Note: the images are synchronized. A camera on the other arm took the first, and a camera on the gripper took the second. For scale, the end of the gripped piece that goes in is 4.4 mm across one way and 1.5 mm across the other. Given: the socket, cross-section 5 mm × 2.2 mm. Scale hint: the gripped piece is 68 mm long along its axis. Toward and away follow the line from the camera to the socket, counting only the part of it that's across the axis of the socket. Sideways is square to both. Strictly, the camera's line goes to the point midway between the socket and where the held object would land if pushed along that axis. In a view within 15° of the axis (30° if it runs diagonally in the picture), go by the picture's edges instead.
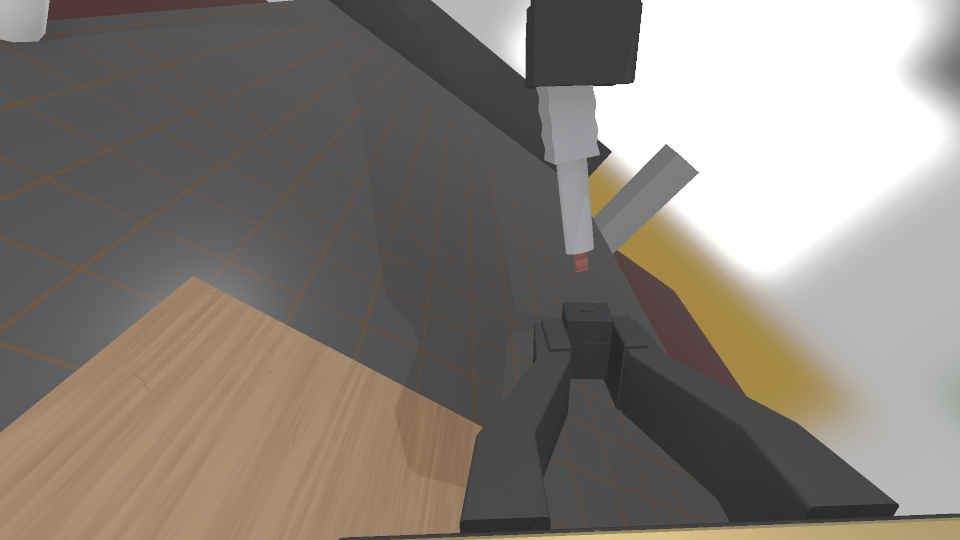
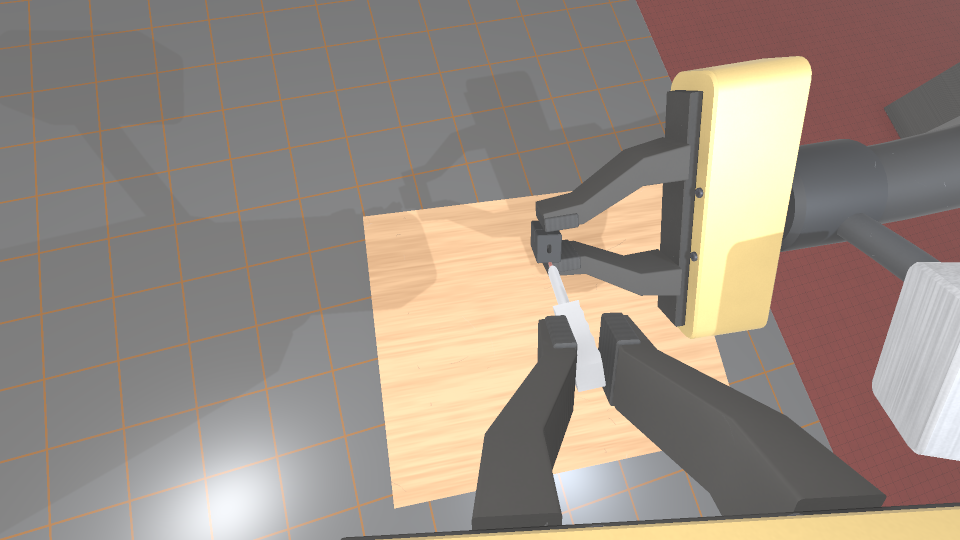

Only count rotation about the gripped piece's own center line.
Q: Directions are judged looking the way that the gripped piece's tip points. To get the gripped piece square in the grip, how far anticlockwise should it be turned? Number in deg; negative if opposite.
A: -13

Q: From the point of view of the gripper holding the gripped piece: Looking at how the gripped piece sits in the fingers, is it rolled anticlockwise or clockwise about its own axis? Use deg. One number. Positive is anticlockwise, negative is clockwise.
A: 13
